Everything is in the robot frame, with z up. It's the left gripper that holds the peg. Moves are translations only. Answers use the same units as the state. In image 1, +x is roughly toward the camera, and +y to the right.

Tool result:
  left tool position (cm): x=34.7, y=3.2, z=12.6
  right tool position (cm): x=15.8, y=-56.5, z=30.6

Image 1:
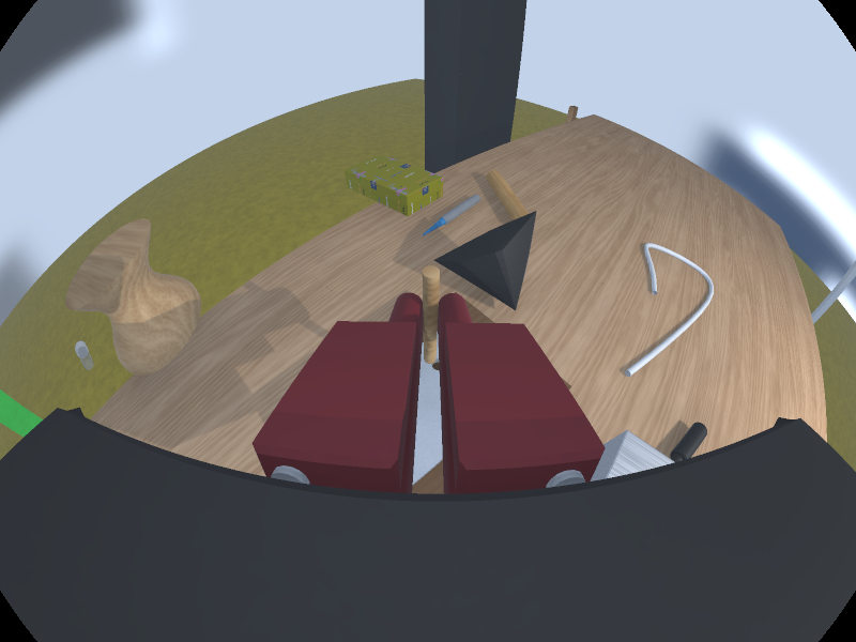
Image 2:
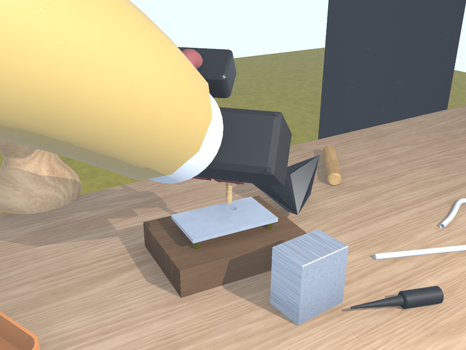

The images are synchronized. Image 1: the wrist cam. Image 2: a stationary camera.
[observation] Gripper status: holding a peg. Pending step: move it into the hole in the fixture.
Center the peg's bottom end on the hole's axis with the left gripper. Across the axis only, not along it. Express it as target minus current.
x=0.1, y=0.5, z=0.0

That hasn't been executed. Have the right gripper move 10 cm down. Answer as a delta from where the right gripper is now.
x=0.0, y=0.0, z=-10.0
